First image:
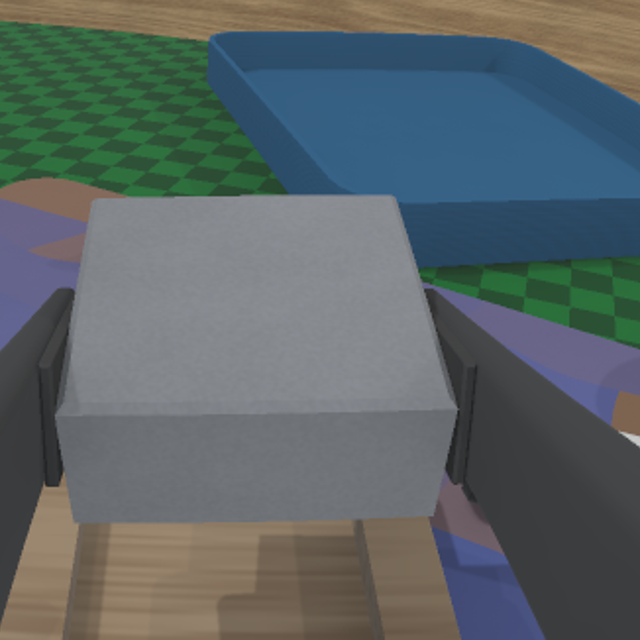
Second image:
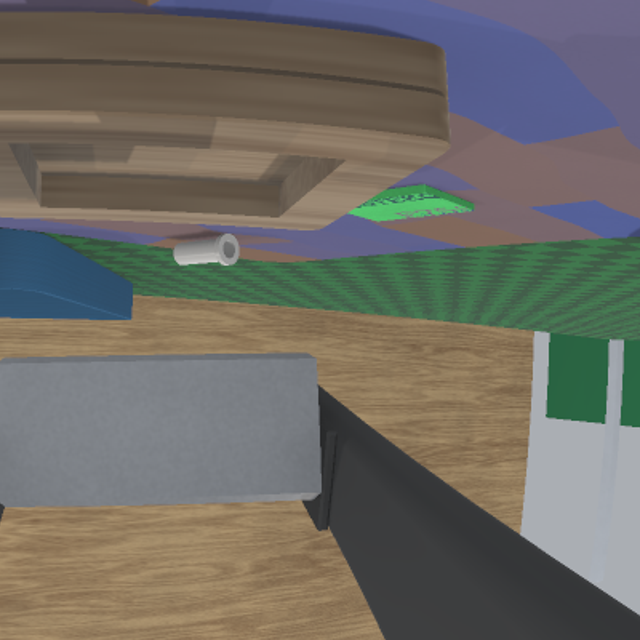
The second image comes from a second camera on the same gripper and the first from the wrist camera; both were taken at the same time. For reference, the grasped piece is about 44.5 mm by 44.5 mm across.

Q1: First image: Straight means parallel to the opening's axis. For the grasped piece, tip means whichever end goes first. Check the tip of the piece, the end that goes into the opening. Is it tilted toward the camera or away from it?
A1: Away from it
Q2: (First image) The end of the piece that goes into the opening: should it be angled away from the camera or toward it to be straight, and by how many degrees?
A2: Toward the camera, 9°
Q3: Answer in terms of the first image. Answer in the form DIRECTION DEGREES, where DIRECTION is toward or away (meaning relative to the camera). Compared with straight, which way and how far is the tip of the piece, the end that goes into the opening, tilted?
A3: away 9
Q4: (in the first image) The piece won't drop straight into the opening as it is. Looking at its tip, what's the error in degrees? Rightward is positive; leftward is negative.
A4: +2°
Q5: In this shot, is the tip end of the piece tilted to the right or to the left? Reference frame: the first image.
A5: It's tilted to the right.
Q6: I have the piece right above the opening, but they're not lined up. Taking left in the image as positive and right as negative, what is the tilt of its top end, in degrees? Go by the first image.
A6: 2°
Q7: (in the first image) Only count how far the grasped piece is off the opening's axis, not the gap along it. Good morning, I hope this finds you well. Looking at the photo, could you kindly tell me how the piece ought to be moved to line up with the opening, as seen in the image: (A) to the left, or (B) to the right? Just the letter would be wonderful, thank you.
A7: A
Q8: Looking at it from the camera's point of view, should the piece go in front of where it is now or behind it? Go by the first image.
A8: behind
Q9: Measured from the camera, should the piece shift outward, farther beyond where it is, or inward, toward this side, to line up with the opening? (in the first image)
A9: Outward
